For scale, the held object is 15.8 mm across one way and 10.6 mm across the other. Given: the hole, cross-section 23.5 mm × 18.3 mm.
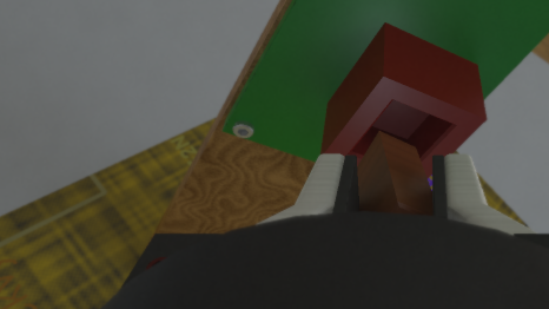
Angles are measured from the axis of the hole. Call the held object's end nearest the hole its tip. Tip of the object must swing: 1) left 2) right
2

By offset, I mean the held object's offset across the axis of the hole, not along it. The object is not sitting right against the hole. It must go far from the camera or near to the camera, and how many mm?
Far from the camera, by 3.7 mm.

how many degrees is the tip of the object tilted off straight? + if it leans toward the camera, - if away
-21.2°

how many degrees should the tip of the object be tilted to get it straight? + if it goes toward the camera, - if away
+21.2°

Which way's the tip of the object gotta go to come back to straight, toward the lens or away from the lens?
Toward

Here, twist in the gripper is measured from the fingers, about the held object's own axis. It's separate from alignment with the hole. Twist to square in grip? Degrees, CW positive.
-31.7°

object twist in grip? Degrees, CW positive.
+31.7°

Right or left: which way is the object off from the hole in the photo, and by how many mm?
Left, 5.1 mm

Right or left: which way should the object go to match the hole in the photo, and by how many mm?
Right, 5.1 mm
